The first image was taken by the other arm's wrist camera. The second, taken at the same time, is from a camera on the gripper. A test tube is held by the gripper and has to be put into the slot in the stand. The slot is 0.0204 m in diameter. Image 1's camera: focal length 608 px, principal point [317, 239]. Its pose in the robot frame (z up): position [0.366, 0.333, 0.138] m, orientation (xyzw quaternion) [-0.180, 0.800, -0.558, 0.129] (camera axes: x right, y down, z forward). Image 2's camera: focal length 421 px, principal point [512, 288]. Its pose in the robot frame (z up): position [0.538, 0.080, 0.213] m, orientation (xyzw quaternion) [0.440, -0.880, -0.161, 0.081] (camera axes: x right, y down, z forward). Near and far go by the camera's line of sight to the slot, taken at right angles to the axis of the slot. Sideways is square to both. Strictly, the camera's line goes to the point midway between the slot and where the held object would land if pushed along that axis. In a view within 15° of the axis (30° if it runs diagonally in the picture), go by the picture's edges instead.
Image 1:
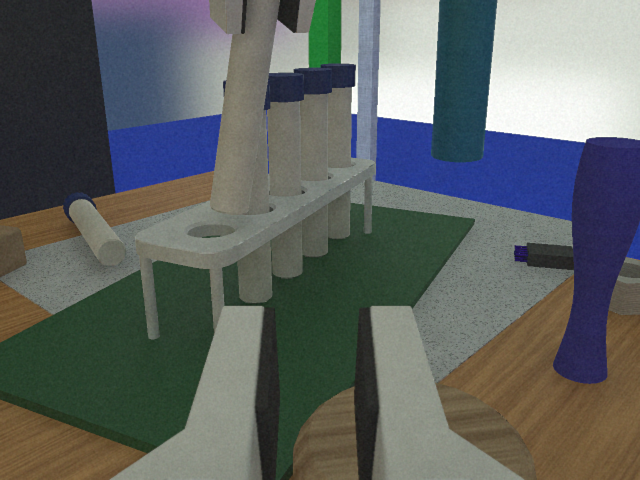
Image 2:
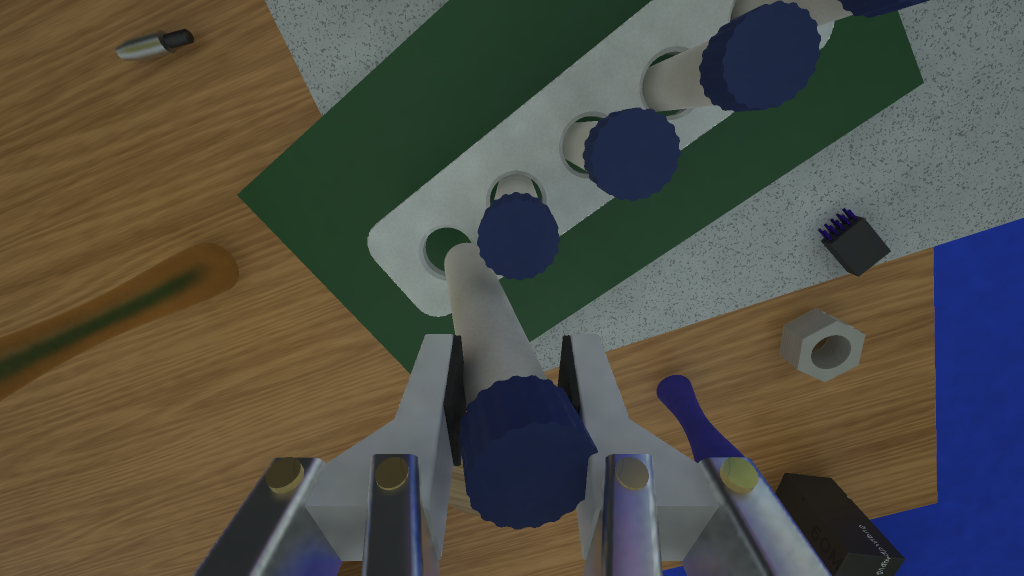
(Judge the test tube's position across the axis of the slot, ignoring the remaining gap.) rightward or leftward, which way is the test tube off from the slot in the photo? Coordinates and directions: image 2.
rightward

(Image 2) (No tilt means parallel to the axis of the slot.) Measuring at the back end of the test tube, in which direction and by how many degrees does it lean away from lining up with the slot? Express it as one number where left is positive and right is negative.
-11°

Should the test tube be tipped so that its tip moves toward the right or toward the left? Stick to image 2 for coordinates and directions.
Its tip should move toward the right.
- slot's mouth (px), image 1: [211, 228]
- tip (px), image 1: [228, 210]
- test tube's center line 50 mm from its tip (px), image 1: [245, 93]
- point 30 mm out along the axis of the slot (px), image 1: [206, 160]
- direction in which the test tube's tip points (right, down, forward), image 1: [-0.17, 0.95, 0.26]
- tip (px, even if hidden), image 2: [466, 263]
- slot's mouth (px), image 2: [448, 253]
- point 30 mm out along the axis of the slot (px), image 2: [435, 278]
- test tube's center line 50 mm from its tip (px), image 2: [483, 318]
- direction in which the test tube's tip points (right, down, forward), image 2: [-0.20, -0.36, 0.91]
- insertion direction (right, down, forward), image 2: [0.00, -0.36, 0.93]
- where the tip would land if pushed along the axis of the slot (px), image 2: [468, 257]
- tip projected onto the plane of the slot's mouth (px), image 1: [229, 226]
